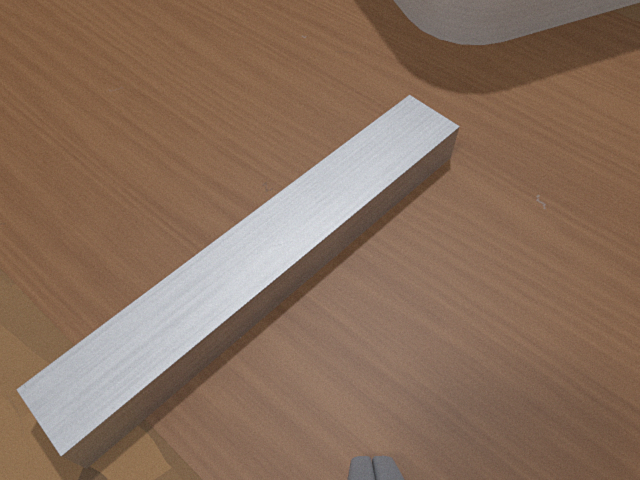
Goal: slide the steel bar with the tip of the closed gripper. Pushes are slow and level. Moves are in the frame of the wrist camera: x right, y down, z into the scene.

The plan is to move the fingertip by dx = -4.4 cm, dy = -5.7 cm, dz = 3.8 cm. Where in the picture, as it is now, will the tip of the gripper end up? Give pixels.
(215, 226)

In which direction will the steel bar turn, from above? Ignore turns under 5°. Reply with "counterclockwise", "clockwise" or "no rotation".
clockwise
